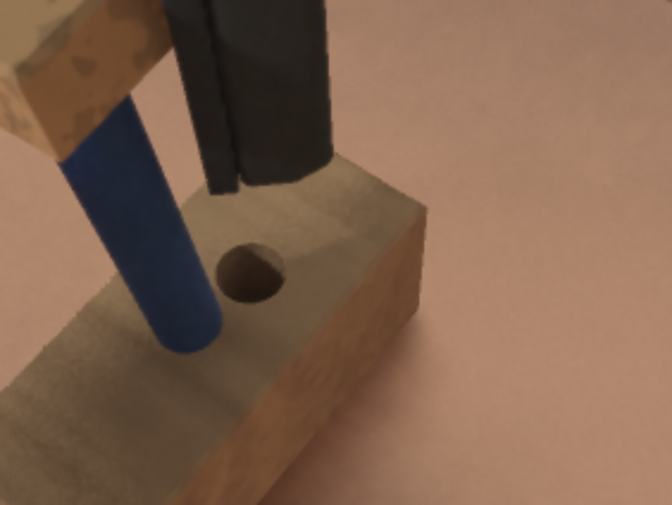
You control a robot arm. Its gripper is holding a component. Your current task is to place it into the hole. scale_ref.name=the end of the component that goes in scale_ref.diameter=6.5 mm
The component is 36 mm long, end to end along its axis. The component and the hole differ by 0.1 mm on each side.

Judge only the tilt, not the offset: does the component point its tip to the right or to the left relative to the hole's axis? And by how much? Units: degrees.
right, 5 degrees
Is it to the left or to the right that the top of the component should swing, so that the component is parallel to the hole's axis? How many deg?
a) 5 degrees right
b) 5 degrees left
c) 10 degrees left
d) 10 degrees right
a
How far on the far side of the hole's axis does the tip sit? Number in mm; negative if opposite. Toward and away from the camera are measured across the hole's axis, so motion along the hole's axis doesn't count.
-5
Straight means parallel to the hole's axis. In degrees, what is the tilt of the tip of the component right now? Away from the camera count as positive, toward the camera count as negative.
-2°
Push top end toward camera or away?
toward
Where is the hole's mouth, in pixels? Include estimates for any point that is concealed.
(250, 273)
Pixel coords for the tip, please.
(191, 328)
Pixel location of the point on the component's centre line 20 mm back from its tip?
(116, 175)
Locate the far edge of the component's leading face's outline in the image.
(186, 307)
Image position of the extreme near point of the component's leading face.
(196, 349)
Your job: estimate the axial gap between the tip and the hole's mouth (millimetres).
0 mm
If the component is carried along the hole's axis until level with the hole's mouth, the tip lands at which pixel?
(191, 330)
